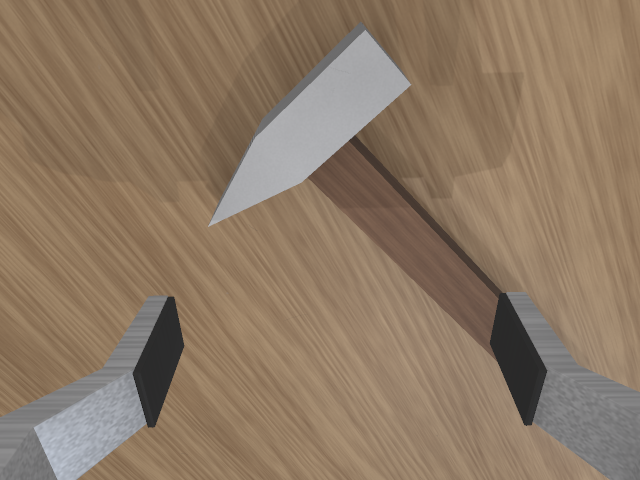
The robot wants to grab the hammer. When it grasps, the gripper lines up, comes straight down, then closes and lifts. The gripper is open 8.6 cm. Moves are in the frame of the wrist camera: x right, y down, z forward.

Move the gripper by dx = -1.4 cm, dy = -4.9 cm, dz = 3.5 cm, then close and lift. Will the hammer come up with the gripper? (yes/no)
yes
